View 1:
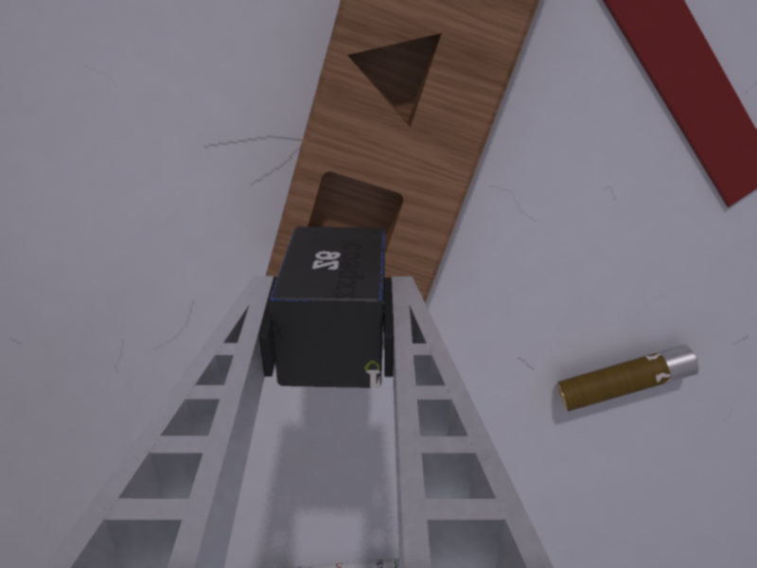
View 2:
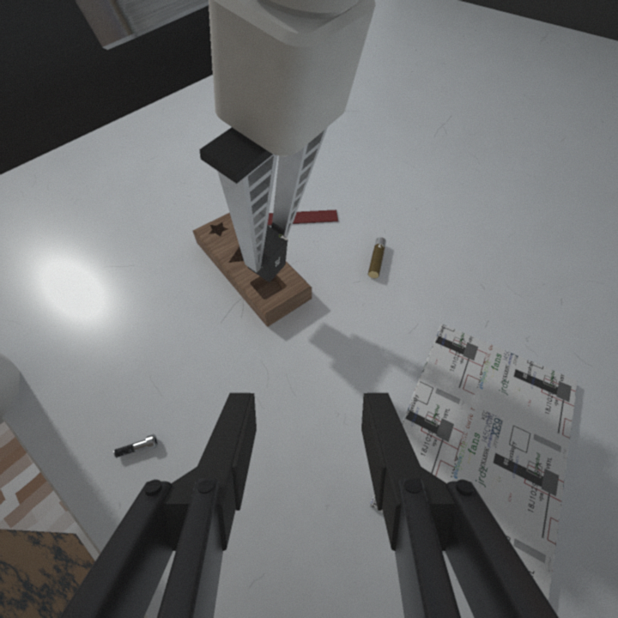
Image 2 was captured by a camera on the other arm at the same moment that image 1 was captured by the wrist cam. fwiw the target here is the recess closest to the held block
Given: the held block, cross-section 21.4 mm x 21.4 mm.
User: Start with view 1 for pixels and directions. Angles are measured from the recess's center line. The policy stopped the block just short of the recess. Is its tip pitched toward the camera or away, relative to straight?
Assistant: Its tip is pitched toward the camera.
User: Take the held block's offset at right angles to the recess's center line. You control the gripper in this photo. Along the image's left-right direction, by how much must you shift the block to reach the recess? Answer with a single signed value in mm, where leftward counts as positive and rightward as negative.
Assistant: -1.6 mm
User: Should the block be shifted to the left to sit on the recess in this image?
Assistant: No
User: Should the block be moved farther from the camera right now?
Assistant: No
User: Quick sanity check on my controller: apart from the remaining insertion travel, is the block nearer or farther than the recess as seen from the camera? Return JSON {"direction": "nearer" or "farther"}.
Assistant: {"direction": "farther"}
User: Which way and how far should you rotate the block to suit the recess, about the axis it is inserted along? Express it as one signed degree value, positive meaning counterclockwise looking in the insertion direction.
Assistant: -18°
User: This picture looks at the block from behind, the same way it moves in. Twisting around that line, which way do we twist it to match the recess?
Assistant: Clockwise.
